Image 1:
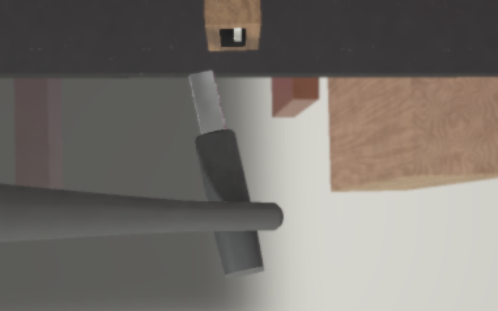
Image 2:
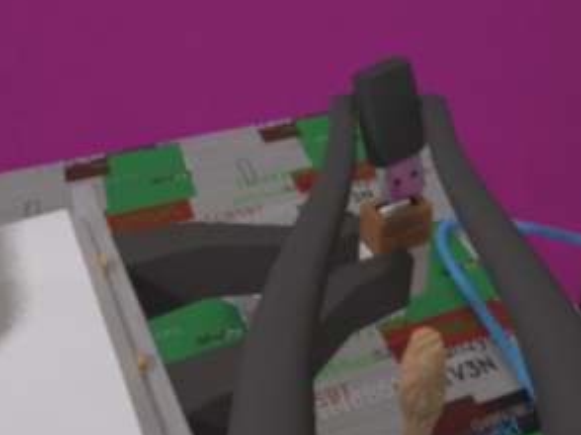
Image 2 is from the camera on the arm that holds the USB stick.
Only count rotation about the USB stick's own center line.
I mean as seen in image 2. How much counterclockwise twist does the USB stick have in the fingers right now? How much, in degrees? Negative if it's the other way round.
31
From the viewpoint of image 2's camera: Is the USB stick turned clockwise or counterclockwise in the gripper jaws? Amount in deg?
31° counterclockwise
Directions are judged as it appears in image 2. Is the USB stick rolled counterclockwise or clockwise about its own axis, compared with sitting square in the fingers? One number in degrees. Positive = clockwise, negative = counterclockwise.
-31
